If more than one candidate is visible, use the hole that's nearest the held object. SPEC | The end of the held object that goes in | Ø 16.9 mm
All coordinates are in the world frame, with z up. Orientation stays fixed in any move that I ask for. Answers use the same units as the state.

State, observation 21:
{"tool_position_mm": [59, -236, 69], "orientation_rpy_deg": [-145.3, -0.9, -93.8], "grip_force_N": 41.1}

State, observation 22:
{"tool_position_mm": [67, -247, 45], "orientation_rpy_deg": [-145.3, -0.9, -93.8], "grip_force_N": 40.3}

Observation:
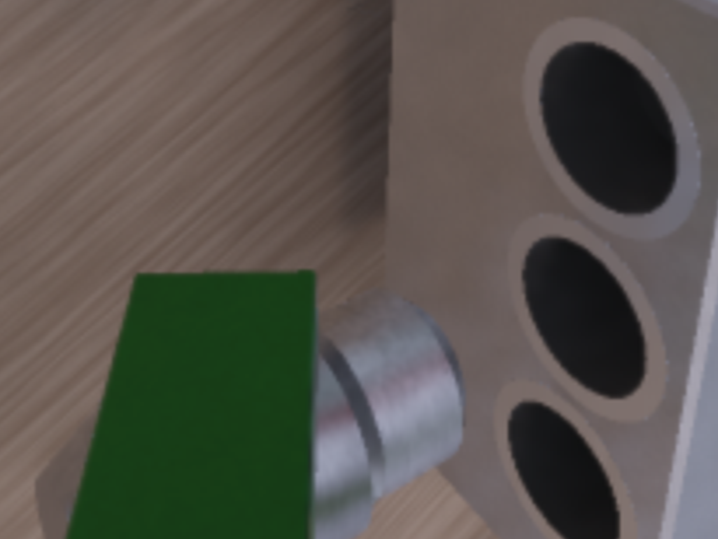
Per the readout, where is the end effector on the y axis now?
-247
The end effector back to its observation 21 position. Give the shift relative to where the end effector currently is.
[-8, 11, 24]
